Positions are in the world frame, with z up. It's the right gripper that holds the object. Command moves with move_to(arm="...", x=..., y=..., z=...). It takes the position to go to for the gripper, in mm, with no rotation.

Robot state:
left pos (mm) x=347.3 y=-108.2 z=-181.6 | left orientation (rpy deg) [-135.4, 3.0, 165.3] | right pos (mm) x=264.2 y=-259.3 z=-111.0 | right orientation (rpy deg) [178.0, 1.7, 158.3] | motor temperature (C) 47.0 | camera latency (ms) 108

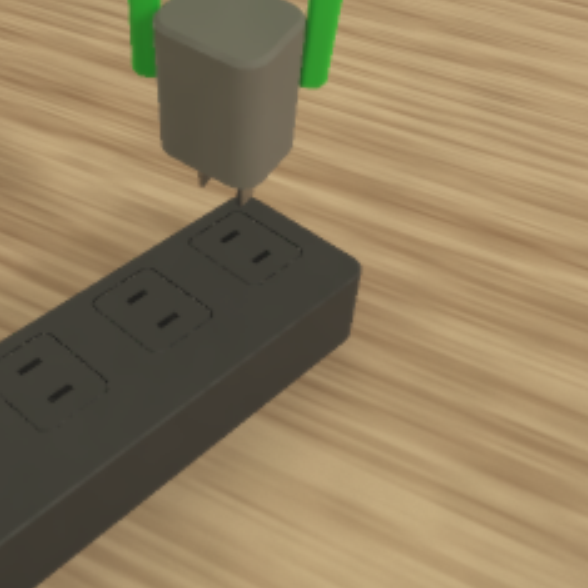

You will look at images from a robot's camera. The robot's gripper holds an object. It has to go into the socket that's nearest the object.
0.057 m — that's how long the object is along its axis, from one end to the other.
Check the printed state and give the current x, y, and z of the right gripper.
x=264.2 y=-259.3 z=-111.0
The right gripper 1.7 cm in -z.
move_to(arm="right", x=264.2, y=-259.3, z=-128.0)
